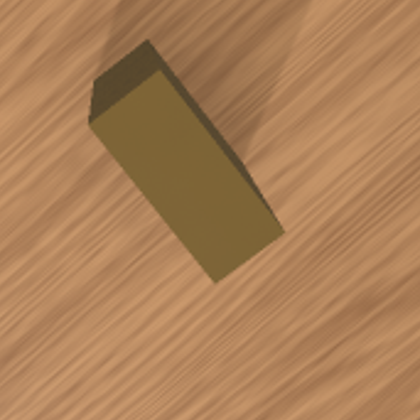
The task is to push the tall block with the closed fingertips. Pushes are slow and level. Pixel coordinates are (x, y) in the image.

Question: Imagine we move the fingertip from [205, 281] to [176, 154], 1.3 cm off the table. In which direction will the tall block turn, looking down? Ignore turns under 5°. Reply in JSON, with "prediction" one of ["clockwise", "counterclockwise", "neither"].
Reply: {"prediction": "neither"}
